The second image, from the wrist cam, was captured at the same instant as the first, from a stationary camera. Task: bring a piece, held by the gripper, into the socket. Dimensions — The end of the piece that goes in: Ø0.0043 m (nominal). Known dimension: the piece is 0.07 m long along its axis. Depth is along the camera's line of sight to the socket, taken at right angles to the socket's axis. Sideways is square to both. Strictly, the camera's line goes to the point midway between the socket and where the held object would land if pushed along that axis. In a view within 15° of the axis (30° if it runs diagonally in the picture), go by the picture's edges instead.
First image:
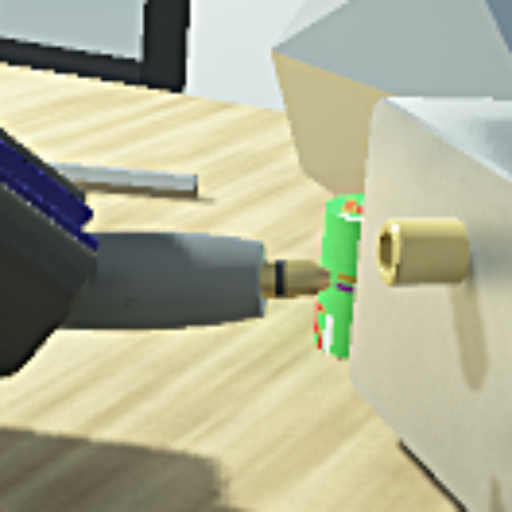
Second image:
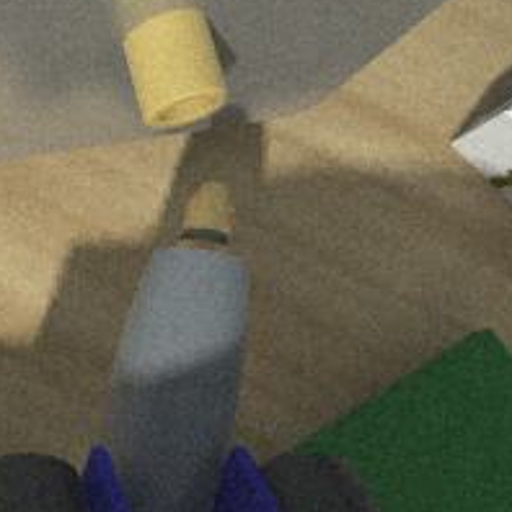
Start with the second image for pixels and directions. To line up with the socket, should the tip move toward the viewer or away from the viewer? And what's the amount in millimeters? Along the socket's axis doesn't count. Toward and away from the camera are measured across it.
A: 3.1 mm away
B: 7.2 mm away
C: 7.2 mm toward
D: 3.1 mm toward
D

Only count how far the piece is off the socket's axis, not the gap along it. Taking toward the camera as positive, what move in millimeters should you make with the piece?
3.1 mm

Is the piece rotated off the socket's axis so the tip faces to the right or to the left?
right

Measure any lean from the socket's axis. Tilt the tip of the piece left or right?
Left
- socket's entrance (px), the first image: [386, 253]
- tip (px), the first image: [331, 278]
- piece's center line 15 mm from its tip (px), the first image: [200, 280]
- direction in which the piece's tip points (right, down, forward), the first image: [1.00, -0.01, -0.01]
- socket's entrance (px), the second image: [186, 111]
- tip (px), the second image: [214, 185]
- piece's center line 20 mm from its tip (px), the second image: [174, 380]
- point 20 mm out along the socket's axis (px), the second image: [242, 304]
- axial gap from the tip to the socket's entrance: 7.2 mm
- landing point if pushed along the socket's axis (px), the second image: [195, 119]
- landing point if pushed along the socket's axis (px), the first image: [390, 277]
